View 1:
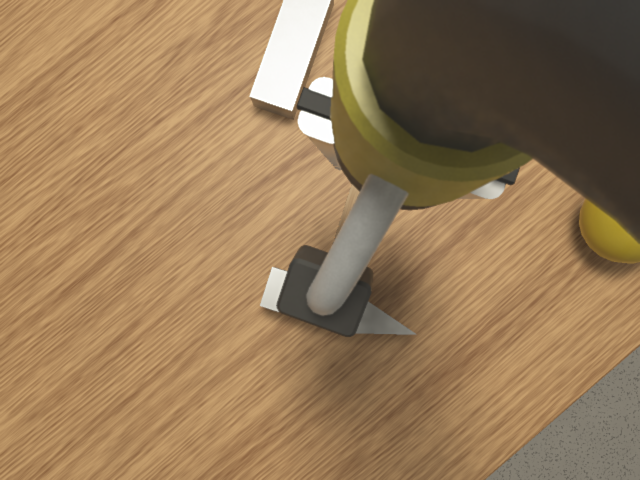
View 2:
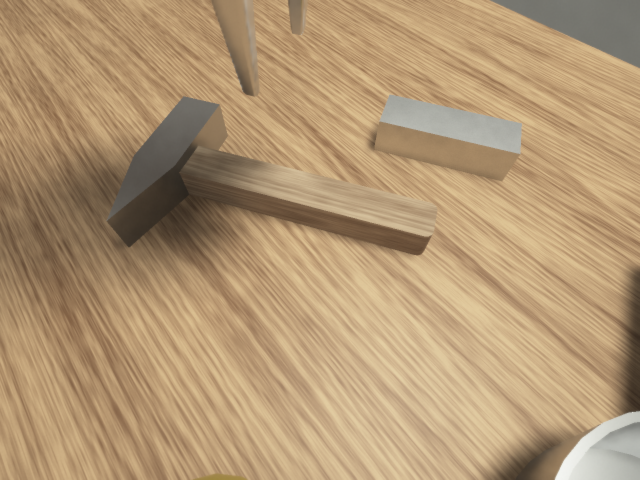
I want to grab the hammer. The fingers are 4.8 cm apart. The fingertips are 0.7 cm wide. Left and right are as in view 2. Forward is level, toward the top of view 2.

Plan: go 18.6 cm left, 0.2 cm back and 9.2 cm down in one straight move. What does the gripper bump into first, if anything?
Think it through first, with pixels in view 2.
Path of the gripper's tip: (276, 60) to (8, 191)
Height above the table: 10.8 cm to 1.6 cm
Nothing is in the way.
Answer: Nothing
